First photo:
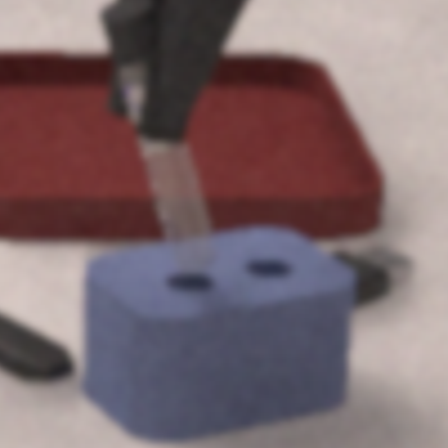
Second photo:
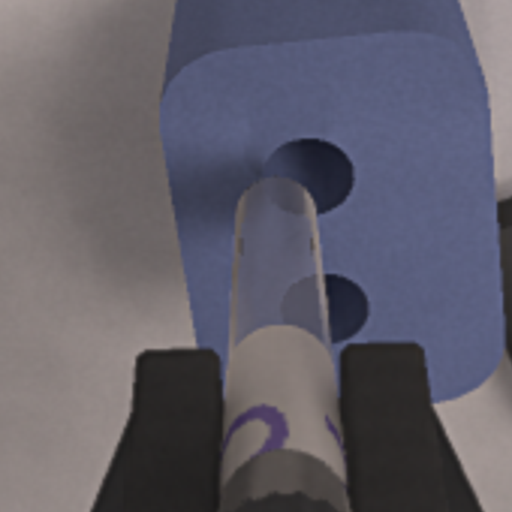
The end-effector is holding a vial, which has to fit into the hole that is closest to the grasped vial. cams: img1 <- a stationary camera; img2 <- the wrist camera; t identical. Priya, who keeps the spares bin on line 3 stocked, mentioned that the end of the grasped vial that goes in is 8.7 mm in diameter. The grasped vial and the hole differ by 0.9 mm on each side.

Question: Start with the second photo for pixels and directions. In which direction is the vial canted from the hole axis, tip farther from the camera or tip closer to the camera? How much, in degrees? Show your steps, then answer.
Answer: Tip at (275, 213)
30 mm back along its center line: (280, 390)
If it were straight, that would be at (279, 492)
The difference has a component of 85.4 px closer to the camera
At about 9.67 px/mm, that's 85.4 / 9.67 = 8.8 mm
Its tail end leans asin(8.8 / 30) = 17° that way, so its tip points farther from the camera
Final answer: Farther, 17°
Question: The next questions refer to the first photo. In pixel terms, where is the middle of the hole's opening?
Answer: (190, 282)
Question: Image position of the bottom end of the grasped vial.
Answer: (197, 263)
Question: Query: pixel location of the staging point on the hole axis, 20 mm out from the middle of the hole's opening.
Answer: (194, 192)
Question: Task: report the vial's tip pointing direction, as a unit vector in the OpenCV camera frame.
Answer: [0.19, 0.84, 0.51]
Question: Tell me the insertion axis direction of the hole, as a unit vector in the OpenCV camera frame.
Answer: [-0.08, 0.92, 0.40]
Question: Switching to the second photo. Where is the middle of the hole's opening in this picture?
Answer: (308, 177)
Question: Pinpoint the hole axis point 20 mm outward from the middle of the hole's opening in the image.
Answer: (316, 327)
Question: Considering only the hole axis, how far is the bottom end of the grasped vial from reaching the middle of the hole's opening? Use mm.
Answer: 5.7 mm
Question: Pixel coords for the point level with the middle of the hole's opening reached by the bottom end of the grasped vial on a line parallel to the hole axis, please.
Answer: (275, 175)
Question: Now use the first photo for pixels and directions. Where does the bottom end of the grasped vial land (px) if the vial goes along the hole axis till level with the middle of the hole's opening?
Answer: (196, 289)
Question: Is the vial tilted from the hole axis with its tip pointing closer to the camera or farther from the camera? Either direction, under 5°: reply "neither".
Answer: Farther
